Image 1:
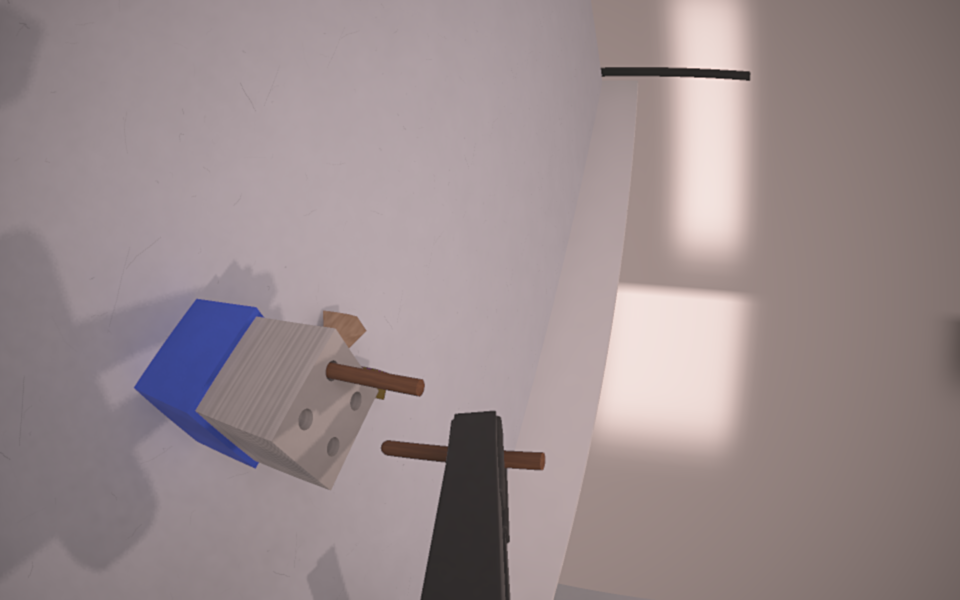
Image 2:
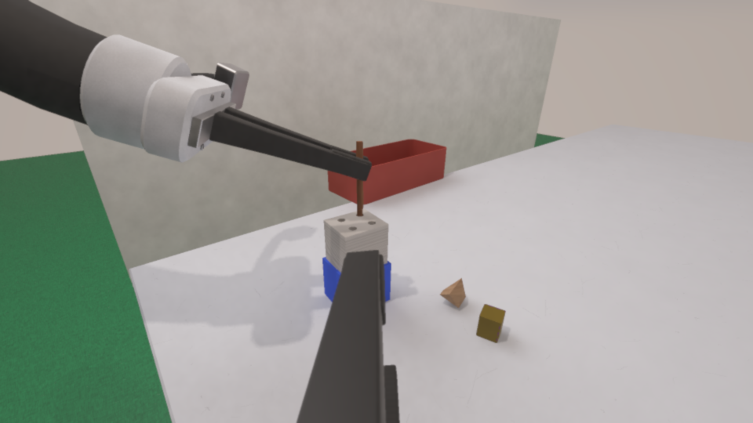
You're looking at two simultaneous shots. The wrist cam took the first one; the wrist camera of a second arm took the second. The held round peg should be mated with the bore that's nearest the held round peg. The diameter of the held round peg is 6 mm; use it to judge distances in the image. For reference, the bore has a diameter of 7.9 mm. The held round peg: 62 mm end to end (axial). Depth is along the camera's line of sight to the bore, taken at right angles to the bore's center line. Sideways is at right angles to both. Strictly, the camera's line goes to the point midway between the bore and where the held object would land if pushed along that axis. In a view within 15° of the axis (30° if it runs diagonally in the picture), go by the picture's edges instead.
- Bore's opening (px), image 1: (333,446)
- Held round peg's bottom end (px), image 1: (382,447)
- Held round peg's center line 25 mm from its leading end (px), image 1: (440,453)
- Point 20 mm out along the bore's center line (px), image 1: (376,459)
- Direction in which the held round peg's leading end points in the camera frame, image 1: [-0.91, 0.06, 0.40]
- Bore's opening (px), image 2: (352,228)
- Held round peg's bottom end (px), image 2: (360,210)
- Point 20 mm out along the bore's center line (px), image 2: (352,208)
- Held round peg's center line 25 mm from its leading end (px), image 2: (359,183)
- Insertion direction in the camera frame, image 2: [-0.01, 0.90, 0.43]
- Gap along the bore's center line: 18.2 mm
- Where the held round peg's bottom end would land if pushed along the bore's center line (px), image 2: (360,228)
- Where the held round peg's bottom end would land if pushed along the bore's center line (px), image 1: (343,436)
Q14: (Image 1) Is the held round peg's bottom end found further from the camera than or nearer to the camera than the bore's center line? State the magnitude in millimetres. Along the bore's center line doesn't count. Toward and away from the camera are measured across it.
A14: Further, 4.9 mm
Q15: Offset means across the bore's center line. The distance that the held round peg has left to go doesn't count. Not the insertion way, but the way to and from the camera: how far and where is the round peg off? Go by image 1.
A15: 4.9 mm too far from the camera
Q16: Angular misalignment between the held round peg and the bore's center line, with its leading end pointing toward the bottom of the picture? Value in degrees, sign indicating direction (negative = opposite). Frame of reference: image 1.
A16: 6
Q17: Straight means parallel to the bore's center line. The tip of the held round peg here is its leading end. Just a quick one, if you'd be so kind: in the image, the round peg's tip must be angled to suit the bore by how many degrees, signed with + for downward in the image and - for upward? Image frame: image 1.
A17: -6°
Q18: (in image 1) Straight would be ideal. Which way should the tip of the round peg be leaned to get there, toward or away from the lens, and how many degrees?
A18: Toward the lens, 5°
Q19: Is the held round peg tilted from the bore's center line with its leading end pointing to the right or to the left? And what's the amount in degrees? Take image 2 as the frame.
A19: 0°
